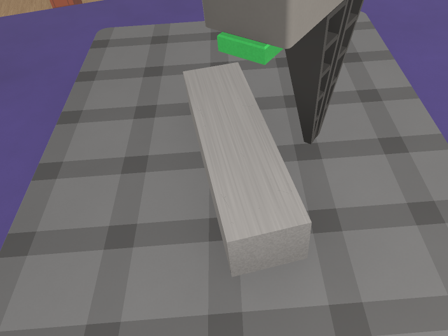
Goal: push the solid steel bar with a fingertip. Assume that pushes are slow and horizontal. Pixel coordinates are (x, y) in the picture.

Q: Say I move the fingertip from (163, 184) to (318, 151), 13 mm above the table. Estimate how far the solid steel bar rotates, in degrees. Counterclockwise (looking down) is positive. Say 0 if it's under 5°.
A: 51
